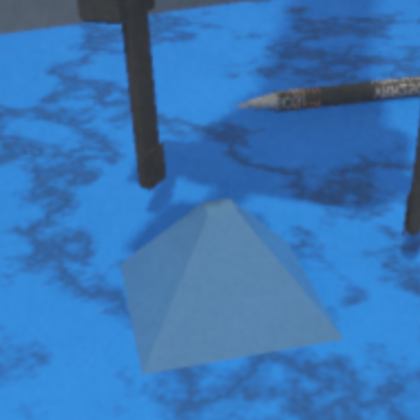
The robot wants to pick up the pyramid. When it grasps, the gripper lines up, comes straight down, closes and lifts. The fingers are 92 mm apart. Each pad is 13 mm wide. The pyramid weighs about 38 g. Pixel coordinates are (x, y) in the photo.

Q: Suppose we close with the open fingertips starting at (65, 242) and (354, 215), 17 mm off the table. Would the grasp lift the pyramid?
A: No.
